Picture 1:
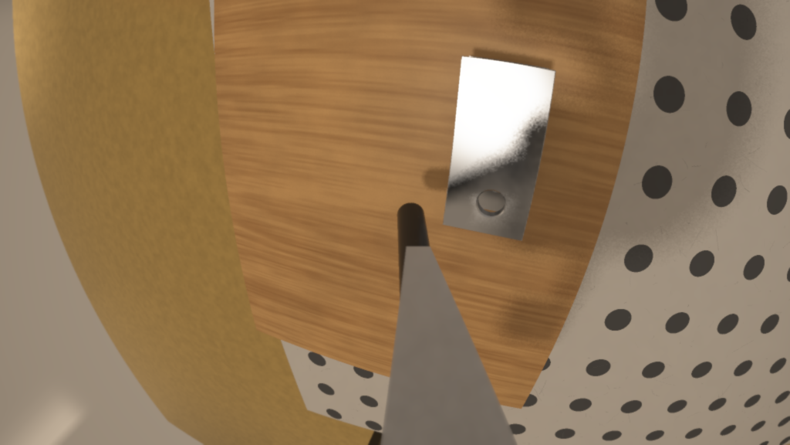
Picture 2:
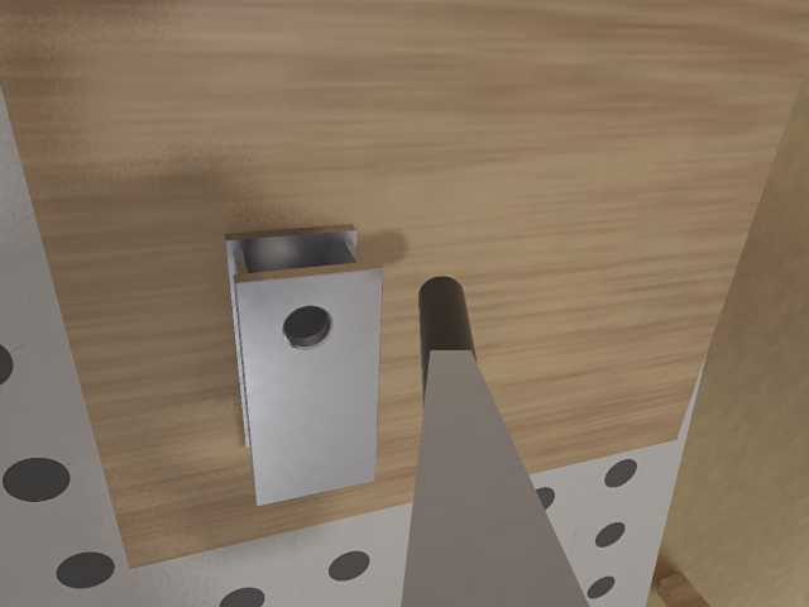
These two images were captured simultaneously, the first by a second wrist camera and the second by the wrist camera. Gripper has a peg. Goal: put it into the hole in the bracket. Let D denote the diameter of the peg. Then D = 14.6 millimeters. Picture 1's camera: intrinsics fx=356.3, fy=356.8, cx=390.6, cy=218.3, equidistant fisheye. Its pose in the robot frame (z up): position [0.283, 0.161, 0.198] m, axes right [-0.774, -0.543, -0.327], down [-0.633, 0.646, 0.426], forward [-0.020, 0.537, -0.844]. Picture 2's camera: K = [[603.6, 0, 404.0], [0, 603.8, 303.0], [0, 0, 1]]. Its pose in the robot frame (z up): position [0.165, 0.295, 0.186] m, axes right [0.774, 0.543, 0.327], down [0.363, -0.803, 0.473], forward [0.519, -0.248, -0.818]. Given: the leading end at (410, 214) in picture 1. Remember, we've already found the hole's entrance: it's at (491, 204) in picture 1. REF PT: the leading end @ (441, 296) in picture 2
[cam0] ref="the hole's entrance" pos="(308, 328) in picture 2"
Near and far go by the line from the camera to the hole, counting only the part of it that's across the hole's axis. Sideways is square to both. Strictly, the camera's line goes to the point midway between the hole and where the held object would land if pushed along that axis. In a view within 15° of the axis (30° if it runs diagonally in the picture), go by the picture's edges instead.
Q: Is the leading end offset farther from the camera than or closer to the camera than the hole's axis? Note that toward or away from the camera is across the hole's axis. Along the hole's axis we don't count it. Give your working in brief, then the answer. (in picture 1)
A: Picture 1: leading end at (410, 214), hole at (491, 204)
Picture 2: leading end at (441, 296), hole at (308, 328)
Let g be the gap along the axis, d the offset away from picture 1's camera, and s the offset to the right in picture 1
s ≈ -36.6 mm
In picture 1 it looks 14.0 mm out along the axis: 0.4 g + 0.89 d + 0.22 s = 14.0
In picture 2 it looks 5.8 mm out along the axis: 0.54 g - 0.72 d - 0.43 s = 5.8
Solving: g = 9.1 mm, d = 20.7 mm
Answer: Farther
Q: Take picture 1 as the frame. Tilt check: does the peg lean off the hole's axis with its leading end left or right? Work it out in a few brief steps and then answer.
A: Leading end at (410, 214)
20 mm back along its center line: (412, 234)
If it were straight, that would be at (399, 232)
The difference has a component of 13.1 px right
At about 2.05 px/mm, that's 13.1 / 2.05 = 6.4 mm
Its tail end leans asin(6.4 / 20) = 19° that way, so its leading end points left
Answer: Left
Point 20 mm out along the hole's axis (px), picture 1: (487, 220)
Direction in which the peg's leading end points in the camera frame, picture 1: [0.00, -0.48, 0.88]
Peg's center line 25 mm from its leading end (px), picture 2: (446, 338)
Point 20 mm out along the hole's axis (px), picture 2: (321, 363)
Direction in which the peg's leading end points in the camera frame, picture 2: [0.00, -0.48, 0.88]
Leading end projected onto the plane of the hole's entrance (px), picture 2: (430, 283)
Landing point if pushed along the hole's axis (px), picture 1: (415, 207)
